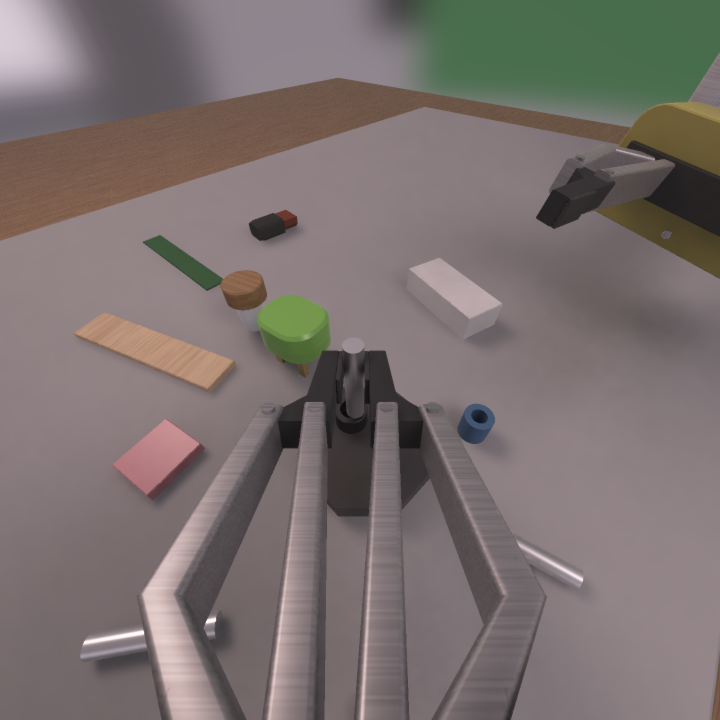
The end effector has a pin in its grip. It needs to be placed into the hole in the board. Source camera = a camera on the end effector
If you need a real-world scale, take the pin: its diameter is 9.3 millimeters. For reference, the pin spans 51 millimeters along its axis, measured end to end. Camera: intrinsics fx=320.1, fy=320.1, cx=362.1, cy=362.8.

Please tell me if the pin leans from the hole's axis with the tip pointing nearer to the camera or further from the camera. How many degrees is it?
0°
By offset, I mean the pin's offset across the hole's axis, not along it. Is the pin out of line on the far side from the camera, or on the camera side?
On the camera side, 4 mm.
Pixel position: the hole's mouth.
(351, 408)
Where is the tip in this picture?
(355, 410)
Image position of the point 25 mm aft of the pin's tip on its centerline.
(354, 382)
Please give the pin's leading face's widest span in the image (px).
17
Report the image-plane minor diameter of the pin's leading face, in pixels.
15
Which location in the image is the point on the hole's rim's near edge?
(351, 418)
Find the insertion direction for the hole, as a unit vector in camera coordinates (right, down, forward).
[0.00, 0.65, 0.76]
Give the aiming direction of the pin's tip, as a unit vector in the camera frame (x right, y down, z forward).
[0.00, 0.65, 0.76]
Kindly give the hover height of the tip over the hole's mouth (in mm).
4
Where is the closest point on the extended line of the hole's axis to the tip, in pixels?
(350, 404)
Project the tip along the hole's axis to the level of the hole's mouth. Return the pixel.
(355, 414)
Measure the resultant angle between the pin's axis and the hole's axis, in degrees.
0
